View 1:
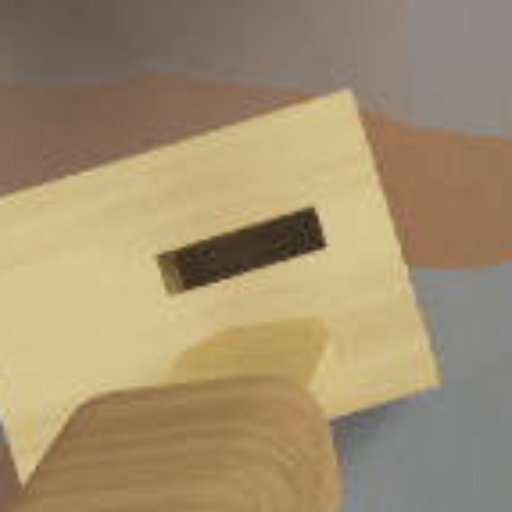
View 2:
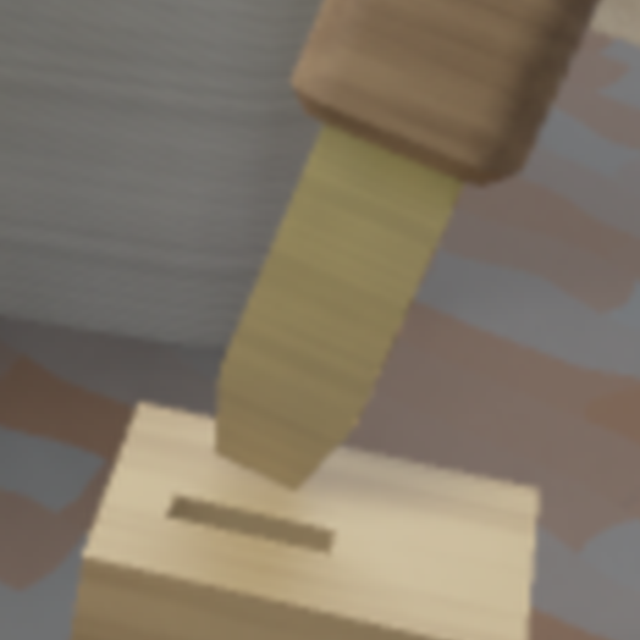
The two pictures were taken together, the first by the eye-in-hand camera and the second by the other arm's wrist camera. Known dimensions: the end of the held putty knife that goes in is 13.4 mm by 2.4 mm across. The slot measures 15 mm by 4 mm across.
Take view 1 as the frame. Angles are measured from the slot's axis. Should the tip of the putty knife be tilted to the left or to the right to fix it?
The tip should be tilted to the left.
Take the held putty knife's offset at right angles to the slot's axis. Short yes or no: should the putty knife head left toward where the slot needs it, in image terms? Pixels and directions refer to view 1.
Yes
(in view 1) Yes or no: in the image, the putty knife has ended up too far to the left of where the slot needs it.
No
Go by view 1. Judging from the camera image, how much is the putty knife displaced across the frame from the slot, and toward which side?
2.9 mm toward the right
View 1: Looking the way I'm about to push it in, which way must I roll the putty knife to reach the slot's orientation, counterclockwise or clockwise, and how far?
Counterclockwise, 9°.
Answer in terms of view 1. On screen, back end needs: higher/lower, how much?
Higher, 16°
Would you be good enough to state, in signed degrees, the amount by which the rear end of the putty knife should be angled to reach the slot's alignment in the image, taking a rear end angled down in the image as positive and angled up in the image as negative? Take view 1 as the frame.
-16°
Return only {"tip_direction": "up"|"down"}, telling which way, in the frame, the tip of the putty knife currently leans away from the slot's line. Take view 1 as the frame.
{"tip_direction": "up"}
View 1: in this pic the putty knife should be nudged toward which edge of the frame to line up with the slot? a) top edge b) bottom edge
a
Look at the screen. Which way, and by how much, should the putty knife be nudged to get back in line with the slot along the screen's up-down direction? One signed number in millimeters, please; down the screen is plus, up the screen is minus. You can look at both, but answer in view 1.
-6.8 mm
